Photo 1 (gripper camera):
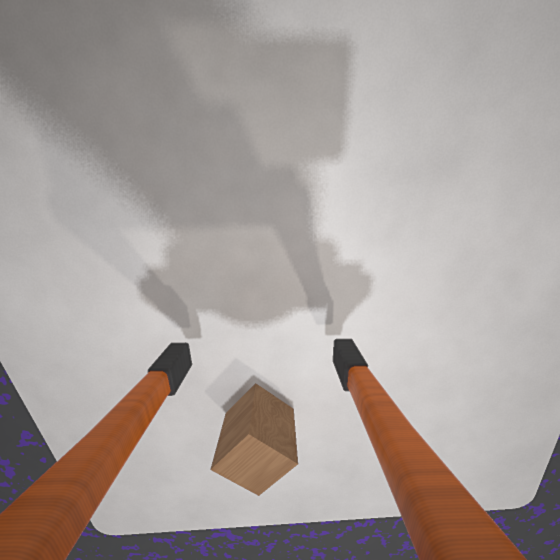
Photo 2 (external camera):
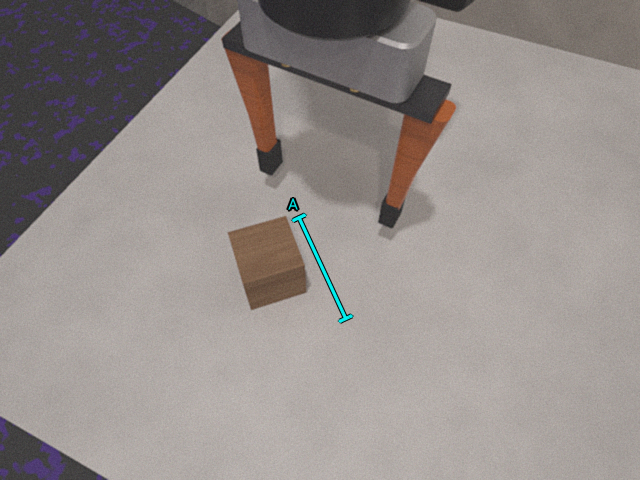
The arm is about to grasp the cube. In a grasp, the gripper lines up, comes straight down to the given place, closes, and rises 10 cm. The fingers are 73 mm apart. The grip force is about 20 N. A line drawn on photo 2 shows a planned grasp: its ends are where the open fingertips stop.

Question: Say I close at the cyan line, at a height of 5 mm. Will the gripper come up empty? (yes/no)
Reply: yes
